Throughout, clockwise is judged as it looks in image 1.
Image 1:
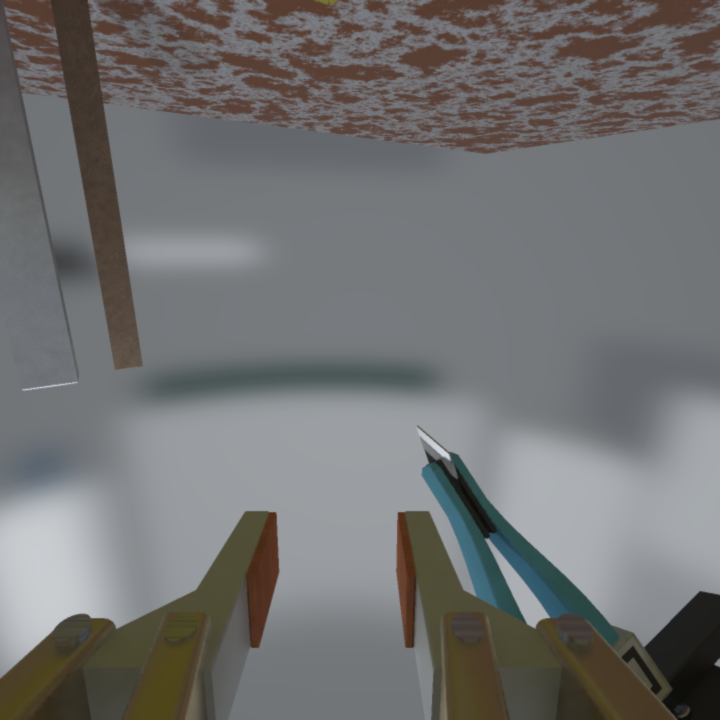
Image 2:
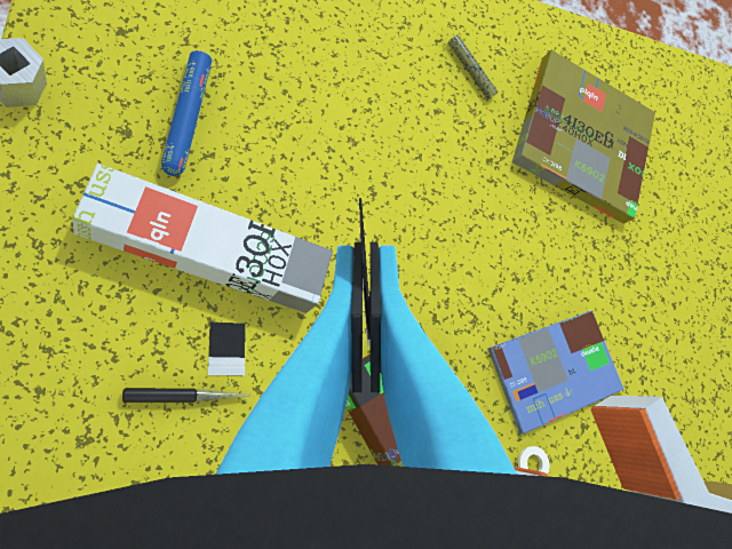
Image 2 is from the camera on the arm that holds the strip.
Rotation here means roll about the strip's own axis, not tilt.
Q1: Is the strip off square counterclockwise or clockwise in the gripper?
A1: Clockwise
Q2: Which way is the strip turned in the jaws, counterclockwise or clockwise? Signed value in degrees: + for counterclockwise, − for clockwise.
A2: -4
